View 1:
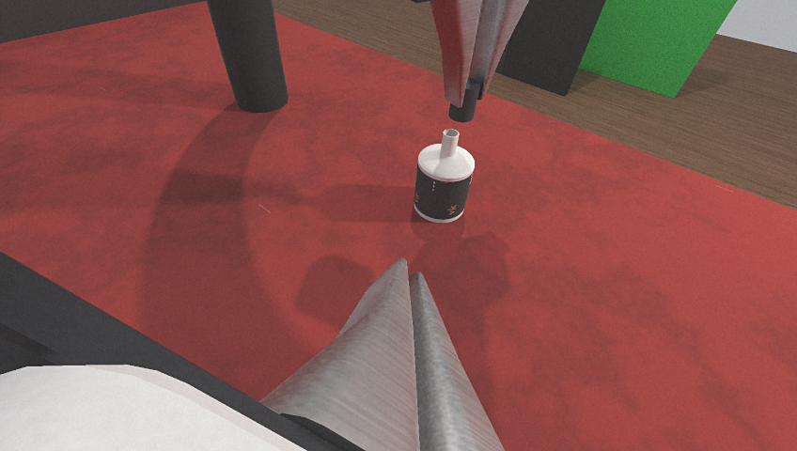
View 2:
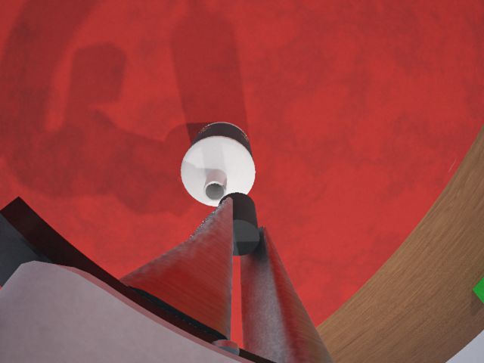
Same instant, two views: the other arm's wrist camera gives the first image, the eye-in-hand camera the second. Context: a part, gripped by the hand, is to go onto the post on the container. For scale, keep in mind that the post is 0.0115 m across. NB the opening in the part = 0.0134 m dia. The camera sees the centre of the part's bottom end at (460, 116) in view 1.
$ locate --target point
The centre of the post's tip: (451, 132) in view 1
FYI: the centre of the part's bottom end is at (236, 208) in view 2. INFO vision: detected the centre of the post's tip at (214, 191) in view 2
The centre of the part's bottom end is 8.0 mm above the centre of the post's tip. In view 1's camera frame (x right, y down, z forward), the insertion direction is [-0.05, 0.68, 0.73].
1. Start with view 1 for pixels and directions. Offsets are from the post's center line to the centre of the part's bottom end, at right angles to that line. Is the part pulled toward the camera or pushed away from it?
pushed

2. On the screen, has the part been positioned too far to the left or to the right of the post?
It has been positioned too far to the right.

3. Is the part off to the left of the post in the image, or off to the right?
It's off to the right.
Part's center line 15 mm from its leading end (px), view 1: (464, 96)
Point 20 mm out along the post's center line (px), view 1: (455, 107)
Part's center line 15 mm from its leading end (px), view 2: (236, 225)
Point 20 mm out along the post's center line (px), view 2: (211, 212)
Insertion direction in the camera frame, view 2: [-0.02, -0.40, 0.92]
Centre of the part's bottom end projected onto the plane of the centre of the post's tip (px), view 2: (236, 201)
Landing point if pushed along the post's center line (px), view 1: (459, 125)

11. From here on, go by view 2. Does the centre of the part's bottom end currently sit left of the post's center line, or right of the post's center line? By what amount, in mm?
11.3 mm right

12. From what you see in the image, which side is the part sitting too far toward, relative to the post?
The right
